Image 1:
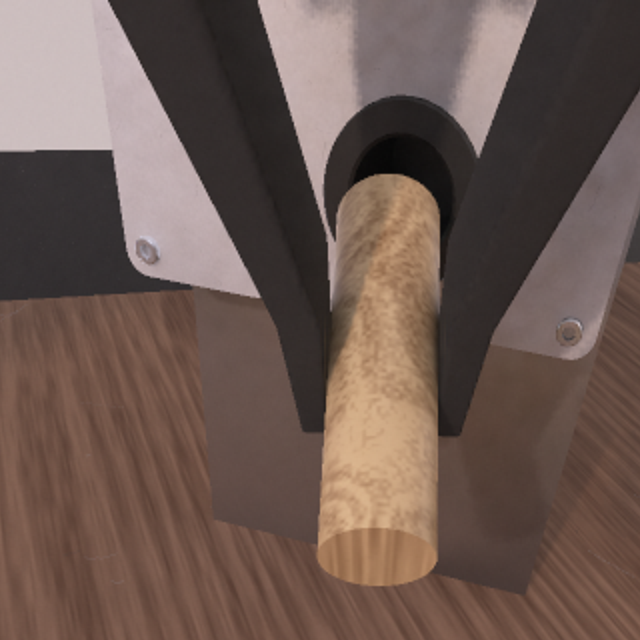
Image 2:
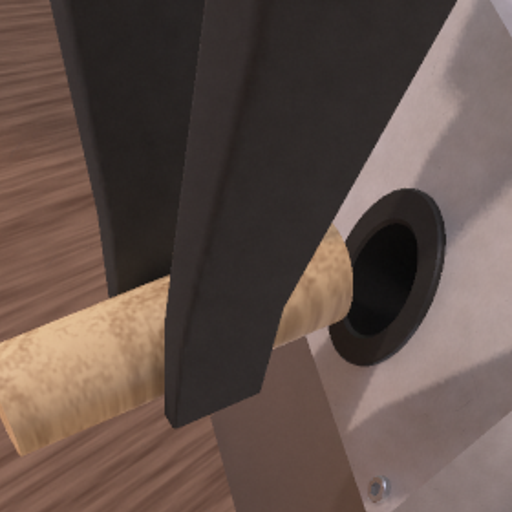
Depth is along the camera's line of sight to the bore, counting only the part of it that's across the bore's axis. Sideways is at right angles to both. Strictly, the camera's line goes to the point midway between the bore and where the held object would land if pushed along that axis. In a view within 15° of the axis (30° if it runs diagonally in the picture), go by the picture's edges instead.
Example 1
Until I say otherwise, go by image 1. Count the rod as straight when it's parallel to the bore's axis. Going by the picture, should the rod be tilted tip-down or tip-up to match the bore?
tip-down

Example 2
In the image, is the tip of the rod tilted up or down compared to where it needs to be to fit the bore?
up

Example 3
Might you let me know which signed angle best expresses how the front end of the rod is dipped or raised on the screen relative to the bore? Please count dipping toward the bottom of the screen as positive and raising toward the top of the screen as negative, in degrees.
-26°

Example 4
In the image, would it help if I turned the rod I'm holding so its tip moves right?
Yes

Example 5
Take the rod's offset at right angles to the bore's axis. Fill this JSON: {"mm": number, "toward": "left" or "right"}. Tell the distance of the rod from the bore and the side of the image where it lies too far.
{"mm": 1.3, "toward": "right"}

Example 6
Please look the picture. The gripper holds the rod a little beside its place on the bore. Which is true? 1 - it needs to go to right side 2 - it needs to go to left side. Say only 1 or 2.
2

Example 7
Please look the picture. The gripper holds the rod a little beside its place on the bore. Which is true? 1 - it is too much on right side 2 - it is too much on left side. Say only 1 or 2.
1
